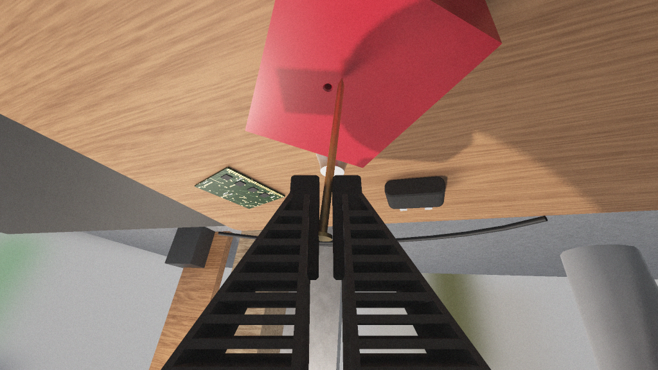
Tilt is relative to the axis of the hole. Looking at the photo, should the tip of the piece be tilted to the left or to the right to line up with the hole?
To the left.
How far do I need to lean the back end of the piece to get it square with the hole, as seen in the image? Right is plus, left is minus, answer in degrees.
2°
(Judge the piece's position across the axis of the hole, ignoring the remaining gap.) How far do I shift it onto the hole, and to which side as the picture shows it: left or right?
4.8 mm to the left
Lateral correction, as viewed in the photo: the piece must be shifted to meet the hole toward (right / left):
Left
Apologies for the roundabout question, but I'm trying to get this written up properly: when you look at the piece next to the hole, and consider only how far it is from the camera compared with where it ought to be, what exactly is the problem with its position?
It's too close to the camera
